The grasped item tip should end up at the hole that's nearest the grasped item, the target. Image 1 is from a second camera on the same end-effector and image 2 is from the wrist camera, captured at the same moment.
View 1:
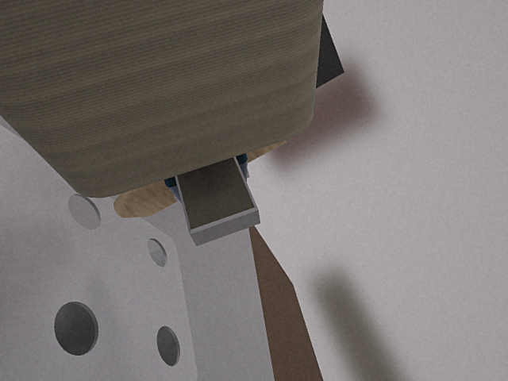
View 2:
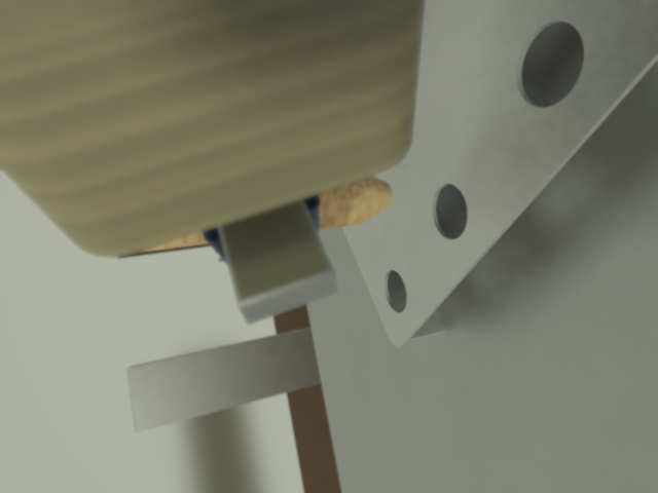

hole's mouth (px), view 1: (85, 211)
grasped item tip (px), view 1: (120, 209)
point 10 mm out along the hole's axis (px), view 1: (101, 202)
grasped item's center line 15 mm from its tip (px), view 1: (146, 194)
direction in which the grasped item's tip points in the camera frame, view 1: [-0.88, 0.46, 0.13]
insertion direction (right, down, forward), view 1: [-0.87, 0.47, 0.12]
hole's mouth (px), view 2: (448, 211)
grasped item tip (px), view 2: (385, 194)
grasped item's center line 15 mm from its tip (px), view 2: (347, 198)
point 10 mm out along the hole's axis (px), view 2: (425, 214)
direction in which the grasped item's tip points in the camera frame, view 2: [0.93, -0.13, 0.35]
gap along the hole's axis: 21.3 mm
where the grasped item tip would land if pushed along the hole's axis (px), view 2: (434, 189)
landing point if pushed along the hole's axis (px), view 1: (84, 229)

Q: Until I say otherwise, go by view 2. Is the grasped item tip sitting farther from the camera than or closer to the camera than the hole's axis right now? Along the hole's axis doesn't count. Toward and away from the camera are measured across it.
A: farther

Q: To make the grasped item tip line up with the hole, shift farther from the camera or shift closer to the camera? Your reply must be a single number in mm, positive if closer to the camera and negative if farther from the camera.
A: +7.1

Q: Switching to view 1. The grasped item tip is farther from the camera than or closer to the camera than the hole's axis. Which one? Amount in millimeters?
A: 8.6 mm closer
